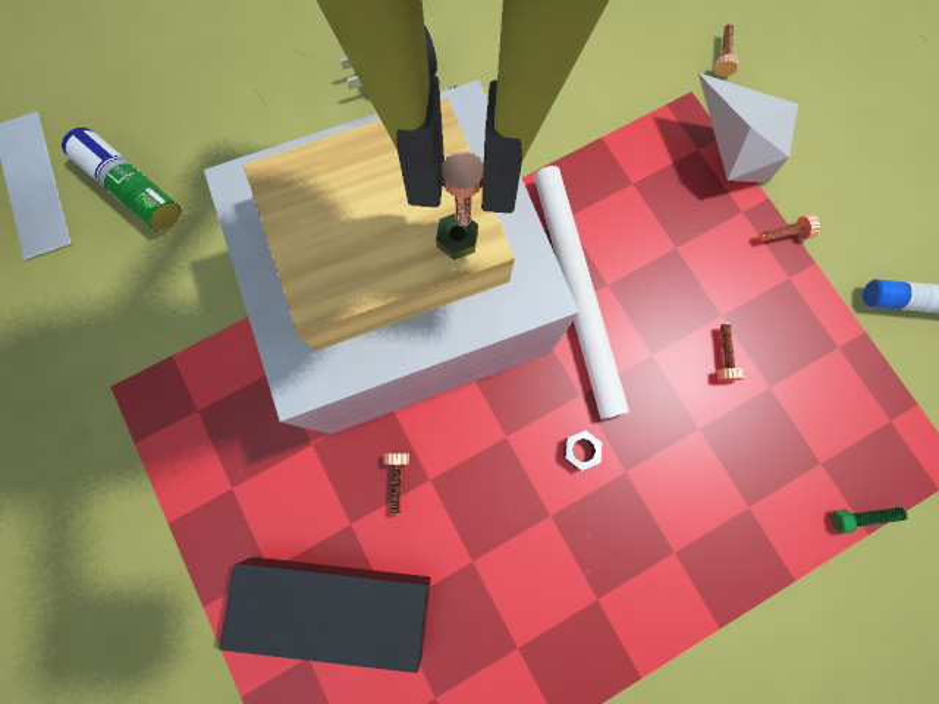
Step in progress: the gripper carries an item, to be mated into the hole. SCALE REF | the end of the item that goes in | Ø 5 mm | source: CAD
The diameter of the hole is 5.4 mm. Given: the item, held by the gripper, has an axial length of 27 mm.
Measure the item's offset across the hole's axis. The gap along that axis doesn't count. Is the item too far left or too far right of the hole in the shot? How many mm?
Right, 2.2 mm
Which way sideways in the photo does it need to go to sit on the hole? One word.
left
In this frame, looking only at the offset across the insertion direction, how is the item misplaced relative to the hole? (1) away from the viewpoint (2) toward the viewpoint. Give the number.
1
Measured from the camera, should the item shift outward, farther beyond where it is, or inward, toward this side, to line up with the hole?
Inward
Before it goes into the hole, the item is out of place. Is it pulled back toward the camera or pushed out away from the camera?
Pushed out
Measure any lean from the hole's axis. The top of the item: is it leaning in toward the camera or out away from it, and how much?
Out away from the camera, 3 degrees
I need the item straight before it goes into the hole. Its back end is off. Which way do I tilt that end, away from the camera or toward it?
Toward the camera.
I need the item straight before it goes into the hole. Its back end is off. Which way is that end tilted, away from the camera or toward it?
Away from the camera.
